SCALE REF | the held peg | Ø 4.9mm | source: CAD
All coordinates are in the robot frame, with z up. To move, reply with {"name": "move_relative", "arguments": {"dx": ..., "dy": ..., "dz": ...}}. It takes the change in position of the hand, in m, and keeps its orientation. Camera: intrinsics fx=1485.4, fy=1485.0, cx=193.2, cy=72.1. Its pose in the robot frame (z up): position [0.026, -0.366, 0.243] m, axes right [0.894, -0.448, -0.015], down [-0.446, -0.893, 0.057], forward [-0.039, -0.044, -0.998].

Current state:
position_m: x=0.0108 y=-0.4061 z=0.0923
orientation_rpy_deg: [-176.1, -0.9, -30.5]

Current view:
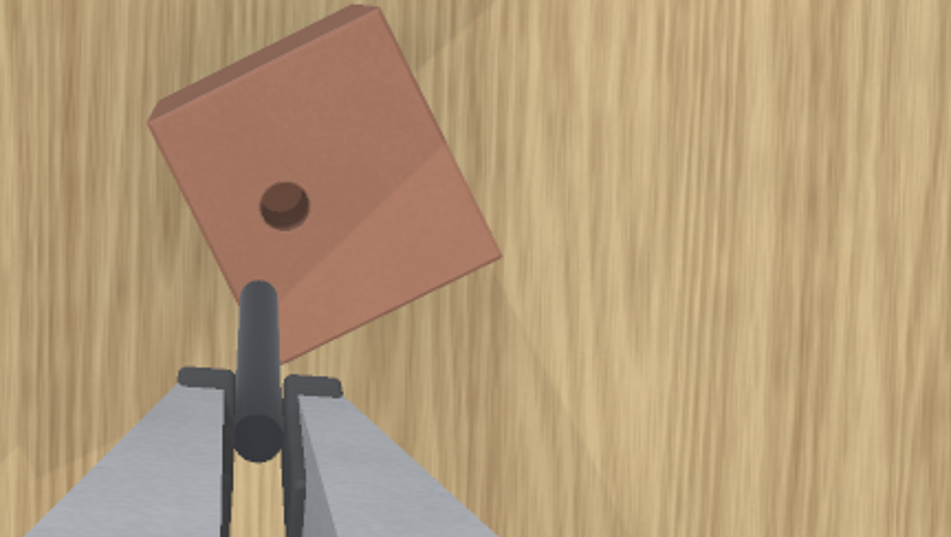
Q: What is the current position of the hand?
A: x=0.0108 y=-0.4061 z=0.0923
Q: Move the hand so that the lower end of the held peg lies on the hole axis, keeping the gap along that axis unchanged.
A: {"name": "move_relative", "arguments": {"dx": 0.0081, "dy": 0.0074, "dz": 0.0000}}
